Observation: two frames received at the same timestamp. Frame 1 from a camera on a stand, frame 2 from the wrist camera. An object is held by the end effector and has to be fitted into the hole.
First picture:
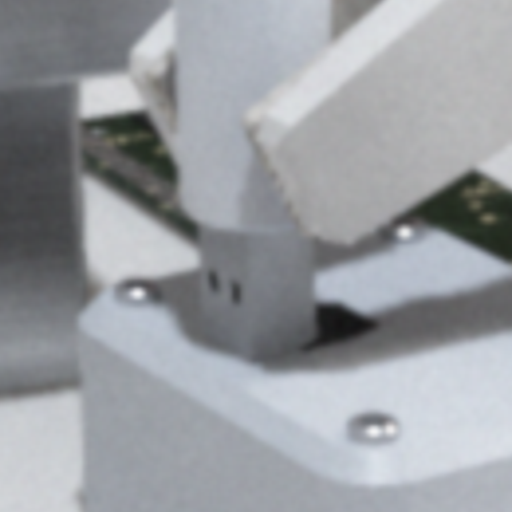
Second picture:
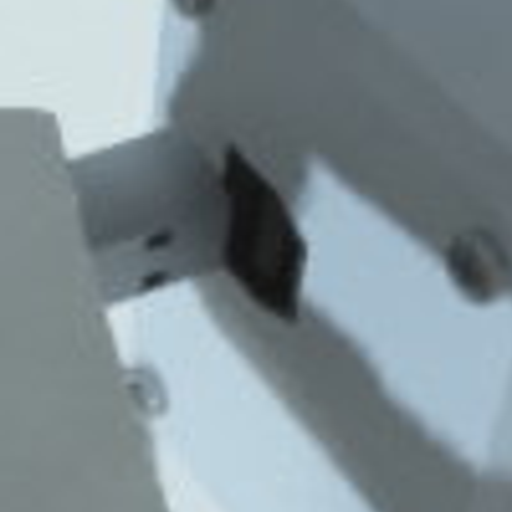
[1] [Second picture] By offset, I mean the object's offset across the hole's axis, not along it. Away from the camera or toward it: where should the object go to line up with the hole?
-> Toward it
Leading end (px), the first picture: (263, 341)
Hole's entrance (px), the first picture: (316, 323)
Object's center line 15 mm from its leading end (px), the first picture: (257, 174)
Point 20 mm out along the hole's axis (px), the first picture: (312, 104)
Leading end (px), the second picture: (200, 201)
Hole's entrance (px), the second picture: (260, 242)
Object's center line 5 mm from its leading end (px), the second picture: (136, 223)
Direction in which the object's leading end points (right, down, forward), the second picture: [0.89, -0.32, 0.33]
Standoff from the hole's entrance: 0.2 mm
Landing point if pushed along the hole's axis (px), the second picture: (203, 200)
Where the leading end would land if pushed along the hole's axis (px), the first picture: (263, 343)
